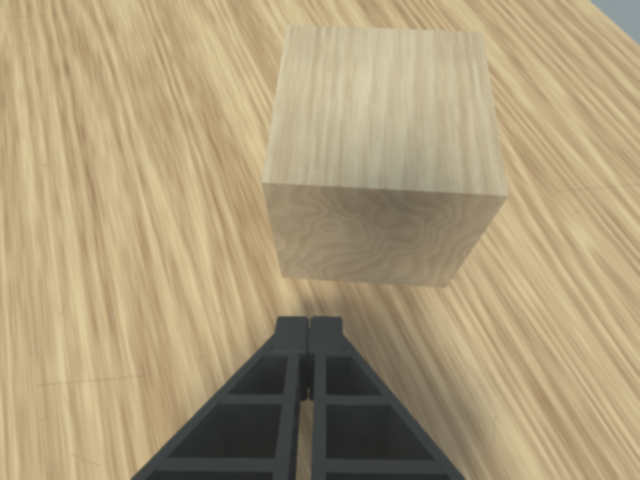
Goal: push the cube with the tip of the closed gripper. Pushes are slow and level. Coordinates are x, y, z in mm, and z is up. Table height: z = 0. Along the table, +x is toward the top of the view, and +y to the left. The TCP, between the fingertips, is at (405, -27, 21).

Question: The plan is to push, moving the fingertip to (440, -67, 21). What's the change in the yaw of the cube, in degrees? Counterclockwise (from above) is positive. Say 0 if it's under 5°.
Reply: 21

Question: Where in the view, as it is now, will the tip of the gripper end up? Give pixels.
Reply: (427, 238)
